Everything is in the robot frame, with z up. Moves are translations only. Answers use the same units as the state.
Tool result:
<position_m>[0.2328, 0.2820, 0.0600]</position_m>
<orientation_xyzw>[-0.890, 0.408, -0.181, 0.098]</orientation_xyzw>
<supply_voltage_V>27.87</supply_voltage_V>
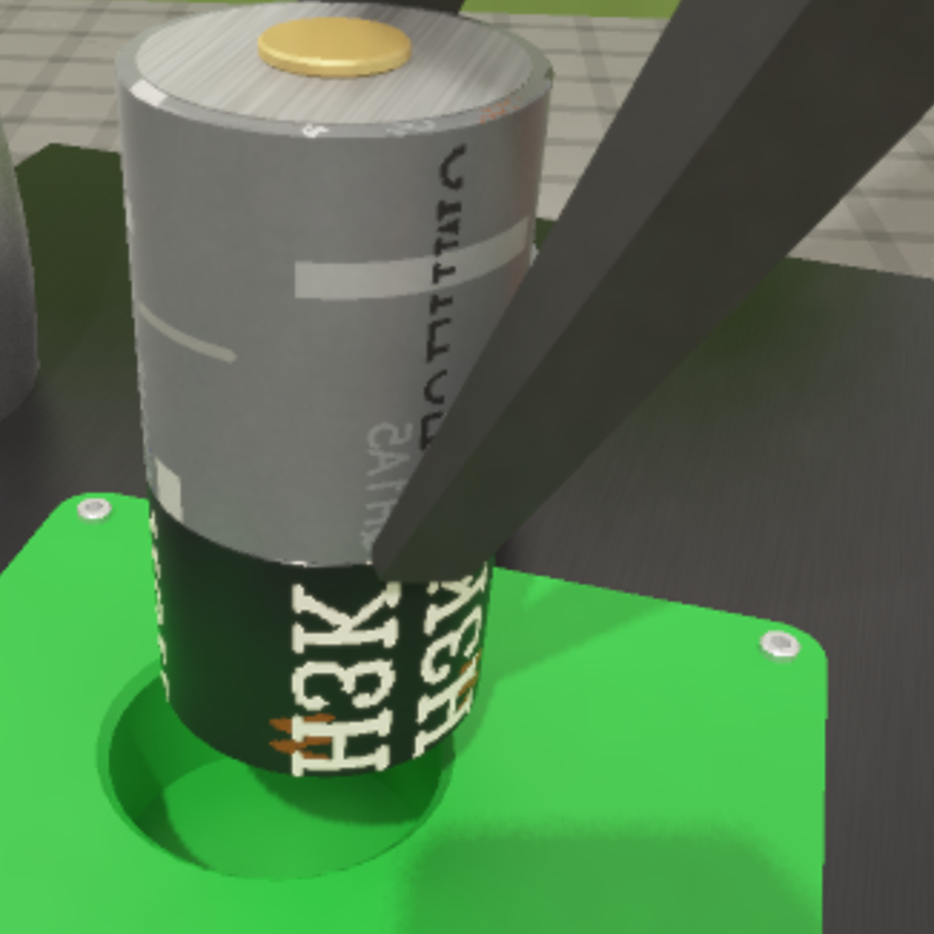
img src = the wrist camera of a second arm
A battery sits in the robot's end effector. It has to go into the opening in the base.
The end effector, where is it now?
[0.2328, 0.2820, 0.0600]
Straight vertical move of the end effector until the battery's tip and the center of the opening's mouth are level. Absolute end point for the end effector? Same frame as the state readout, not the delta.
[0.2328, 0.2820, 0.0509]
